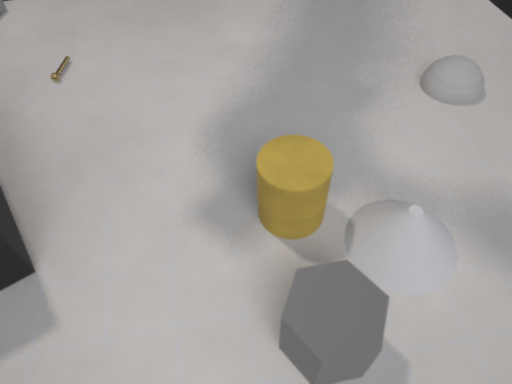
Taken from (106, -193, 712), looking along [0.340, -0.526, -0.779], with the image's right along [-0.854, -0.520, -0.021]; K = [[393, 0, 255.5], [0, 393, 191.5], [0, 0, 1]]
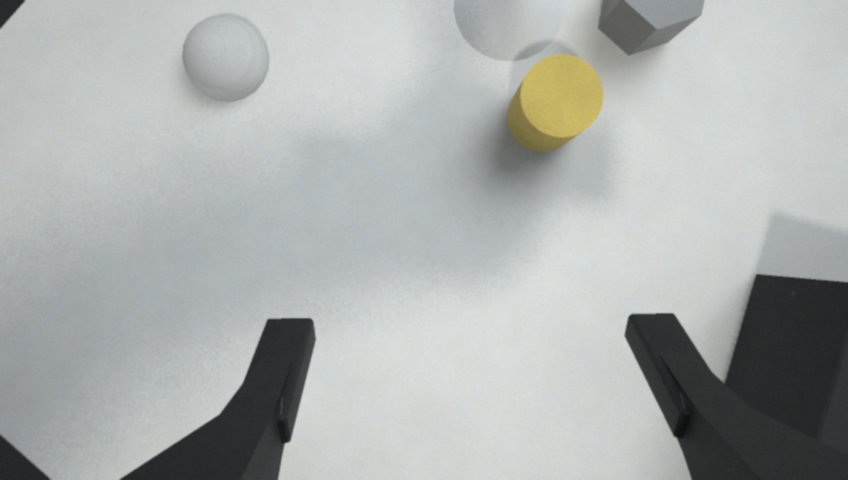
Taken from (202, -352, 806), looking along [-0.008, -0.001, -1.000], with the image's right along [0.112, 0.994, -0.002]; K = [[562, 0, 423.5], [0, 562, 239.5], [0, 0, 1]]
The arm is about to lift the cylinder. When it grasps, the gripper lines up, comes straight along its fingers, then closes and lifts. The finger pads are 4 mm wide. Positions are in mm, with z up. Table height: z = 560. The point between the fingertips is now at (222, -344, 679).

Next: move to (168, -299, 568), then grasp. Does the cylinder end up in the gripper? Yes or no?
No

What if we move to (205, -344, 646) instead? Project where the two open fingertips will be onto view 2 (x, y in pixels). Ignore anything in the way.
(331, 253) and (576, 250)

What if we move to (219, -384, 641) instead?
(203, 316) and (440, 313)
